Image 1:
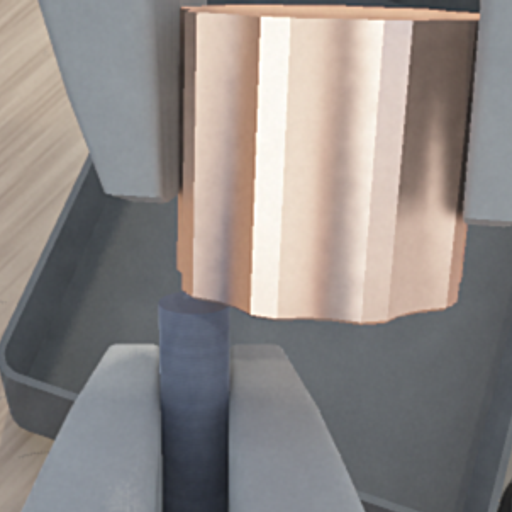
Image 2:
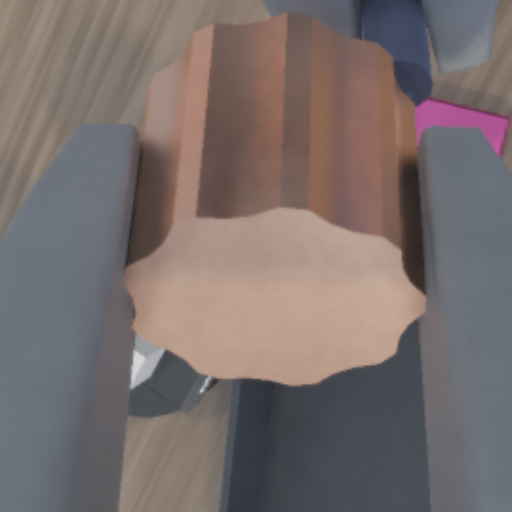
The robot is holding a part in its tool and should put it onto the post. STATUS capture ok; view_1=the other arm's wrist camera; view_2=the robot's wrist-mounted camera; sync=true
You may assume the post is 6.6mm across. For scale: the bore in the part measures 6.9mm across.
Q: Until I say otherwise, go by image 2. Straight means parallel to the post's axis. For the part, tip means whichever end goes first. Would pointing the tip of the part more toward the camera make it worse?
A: Yes
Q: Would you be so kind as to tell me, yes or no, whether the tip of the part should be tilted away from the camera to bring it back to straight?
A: Yes
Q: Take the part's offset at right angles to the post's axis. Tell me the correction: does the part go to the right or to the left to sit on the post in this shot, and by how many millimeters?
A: To the right, 11 millimeters
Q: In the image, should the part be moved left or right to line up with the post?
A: Right
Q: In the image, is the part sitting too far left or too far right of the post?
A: Left
